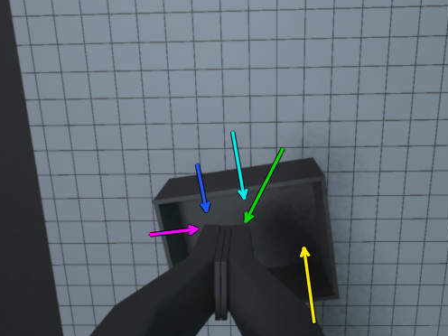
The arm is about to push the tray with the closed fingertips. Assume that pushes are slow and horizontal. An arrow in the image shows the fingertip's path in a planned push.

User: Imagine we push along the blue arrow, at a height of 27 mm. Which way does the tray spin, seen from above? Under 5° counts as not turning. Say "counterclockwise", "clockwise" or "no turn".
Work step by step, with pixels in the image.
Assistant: The push goes from [197, 165] to [206, 210].
In the image, it goes mostly down.
The center of mass is at [249, 231].
The push's line passes left of the center of mass.
Pushing down, left of the center of mass, turns it counterclockwise.
Answer: counterclockwise
